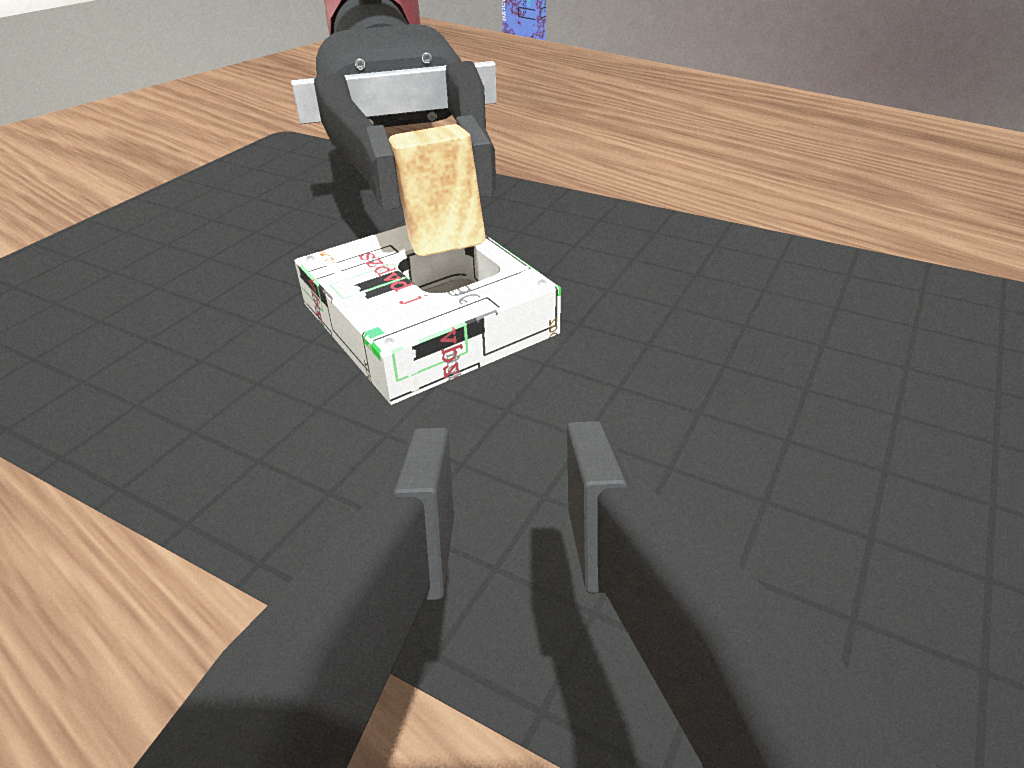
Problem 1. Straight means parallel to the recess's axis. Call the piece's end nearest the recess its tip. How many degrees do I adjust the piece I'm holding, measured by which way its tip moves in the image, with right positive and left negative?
-5°

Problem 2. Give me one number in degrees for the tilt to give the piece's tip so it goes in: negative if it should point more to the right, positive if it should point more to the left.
+5°

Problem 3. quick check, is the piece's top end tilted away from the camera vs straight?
yes

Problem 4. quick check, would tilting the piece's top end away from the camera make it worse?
yes

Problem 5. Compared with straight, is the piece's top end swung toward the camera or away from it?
The top end is swung away from the camera.
